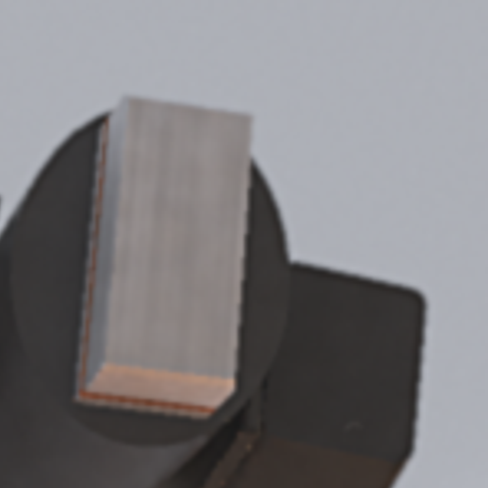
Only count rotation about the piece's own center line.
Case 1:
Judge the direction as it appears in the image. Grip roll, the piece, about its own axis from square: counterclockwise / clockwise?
counterclockwise
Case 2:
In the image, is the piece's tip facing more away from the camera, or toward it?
toward
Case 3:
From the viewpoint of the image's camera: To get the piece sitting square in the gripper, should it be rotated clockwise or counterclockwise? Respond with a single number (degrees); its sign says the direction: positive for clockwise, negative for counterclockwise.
5.1
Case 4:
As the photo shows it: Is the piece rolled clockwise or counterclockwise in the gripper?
counterclockwise
